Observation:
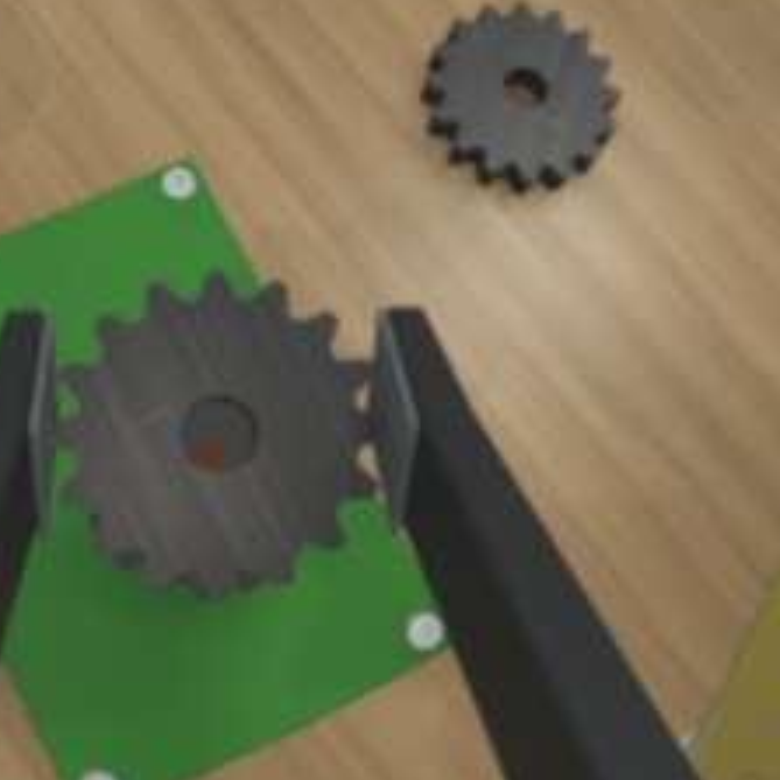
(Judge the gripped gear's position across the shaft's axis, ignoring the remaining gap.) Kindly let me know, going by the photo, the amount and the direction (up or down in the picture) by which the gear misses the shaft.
Down, 1 mm

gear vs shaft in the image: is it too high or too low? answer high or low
low

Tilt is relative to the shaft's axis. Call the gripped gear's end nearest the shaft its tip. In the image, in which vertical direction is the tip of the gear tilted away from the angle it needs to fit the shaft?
Up

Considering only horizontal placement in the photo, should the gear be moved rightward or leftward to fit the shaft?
It should be moved rightward.
